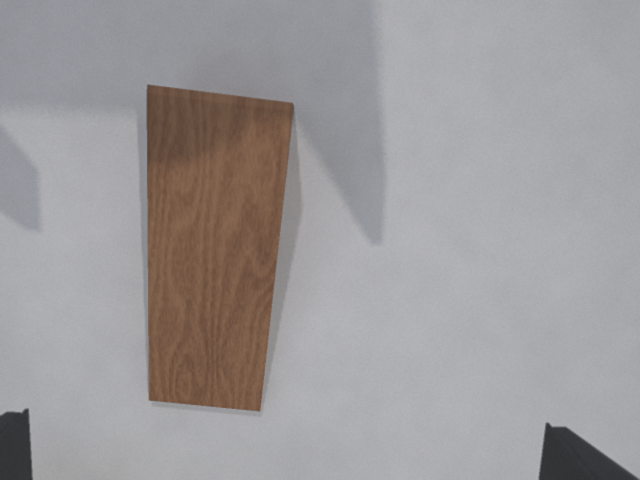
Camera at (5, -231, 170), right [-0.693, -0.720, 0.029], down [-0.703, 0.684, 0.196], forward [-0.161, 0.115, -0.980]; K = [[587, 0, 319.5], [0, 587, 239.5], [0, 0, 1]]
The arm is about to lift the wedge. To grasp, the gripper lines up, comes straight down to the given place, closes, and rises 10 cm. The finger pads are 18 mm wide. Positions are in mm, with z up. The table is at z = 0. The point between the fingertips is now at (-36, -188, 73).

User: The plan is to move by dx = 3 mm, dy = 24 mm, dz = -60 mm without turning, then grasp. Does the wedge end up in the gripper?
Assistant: No.

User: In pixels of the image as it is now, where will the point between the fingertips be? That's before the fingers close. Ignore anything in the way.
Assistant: (224, 388)

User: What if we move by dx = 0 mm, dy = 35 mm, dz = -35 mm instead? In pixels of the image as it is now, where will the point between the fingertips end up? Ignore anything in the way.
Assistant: (192, 471)

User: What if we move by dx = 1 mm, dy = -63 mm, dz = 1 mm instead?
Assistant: (555, 221)

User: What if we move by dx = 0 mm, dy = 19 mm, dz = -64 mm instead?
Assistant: (247, 378)

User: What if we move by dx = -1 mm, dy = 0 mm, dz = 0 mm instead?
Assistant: (293, 464)

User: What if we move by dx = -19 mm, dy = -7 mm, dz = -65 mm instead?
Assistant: (355, 362)
